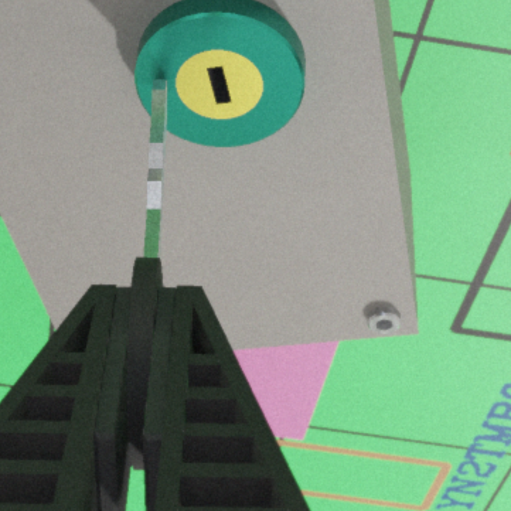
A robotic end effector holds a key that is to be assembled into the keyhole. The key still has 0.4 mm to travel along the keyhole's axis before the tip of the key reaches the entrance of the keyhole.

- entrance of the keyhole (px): [219, 85]
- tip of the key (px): [160, 83]
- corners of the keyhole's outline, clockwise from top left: [206, 67], [222, 65], [232, 102], [216, 104]
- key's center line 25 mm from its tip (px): [153, 237]
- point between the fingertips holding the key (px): [148, 345]
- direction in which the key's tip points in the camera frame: [0.02, -0.90, 0.43]
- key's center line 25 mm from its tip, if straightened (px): [143, 211]
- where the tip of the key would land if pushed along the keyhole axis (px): [160, 81]
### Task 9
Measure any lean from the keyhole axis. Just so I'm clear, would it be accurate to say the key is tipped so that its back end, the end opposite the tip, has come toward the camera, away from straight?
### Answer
No
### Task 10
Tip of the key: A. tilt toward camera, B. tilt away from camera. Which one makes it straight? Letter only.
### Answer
B
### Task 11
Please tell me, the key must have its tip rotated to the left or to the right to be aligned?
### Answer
To the right.
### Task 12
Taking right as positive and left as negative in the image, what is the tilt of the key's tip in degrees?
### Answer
-3°
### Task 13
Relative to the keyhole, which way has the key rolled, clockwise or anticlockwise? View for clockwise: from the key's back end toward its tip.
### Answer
clockwise
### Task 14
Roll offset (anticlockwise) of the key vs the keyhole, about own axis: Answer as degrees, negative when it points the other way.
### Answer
-12
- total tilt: 12°
